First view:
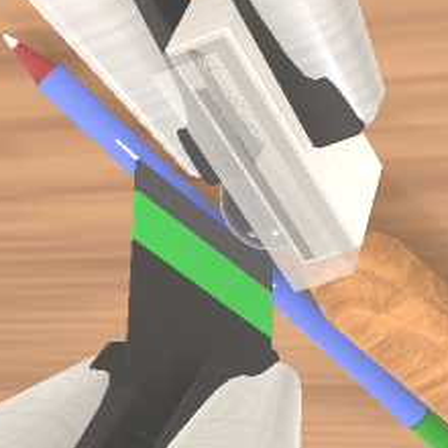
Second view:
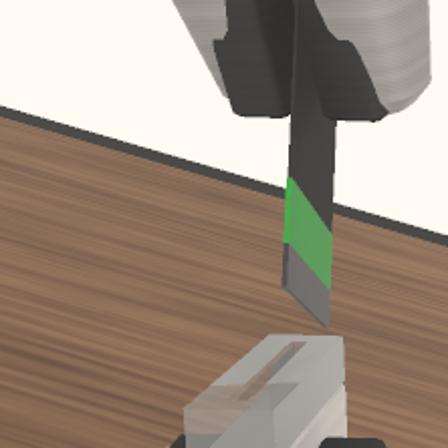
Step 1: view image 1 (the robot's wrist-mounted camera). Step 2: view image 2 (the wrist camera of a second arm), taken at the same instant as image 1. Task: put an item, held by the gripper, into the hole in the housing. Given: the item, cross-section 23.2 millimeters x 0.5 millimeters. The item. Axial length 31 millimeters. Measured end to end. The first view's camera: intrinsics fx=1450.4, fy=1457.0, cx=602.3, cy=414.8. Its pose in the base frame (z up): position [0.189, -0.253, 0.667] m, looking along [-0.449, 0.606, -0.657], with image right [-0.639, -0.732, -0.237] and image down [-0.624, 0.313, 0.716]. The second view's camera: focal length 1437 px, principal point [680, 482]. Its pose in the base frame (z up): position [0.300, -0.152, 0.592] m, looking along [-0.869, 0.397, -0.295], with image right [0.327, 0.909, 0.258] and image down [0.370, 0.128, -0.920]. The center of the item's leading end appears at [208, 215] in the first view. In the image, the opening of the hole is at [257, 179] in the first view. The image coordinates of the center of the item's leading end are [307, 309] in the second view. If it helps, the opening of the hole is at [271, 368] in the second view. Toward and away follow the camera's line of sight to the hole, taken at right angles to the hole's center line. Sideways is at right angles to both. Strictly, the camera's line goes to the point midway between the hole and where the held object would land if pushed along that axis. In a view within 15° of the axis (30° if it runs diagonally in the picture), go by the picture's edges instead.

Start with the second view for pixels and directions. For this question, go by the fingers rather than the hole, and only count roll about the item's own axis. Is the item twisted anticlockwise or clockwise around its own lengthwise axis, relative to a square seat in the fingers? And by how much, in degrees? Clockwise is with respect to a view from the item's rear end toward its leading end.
Anticlockwise, 27°
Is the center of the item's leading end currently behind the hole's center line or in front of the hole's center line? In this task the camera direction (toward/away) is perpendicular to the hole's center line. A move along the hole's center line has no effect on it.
In front
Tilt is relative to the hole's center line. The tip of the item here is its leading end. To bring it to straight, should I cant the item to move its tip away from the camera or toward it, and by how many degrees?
Tip away from the camera, 21°
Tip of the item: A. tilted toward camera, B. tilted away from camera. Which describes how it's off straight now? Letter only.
A
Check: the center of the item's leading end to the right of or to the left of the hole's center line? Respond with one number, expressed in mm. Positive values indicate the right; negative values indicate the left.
+3.7
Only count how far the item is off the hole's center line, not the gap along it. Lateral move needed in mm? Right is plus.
-3.7 mm
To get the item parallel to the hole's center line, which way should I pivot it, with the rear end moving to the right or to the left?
Left
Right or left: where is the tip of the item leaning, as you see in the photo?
left
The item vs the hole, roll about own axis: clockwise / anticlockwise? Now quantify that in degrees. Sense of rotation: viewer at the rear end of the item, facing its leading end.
Anticlockwise, 3°
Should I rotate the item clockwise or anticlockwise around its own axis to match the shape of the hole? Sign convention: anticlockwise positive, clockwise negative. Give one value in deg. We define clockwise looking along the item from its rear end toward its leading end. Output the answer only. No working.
-3
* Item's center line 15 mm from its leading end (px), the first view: [205, 332]
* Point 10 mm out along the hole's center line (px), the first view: [238, 231]
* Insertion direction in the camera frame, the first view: [0.03, -0.67, 0.74]
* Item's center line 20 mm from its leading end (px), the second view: [315, 109]
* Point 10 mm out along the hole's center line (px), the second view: [265, 269]
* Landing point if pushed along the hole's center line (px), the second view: [310, 372]
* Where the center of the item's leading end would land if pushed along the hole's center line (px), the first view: [221, 183]
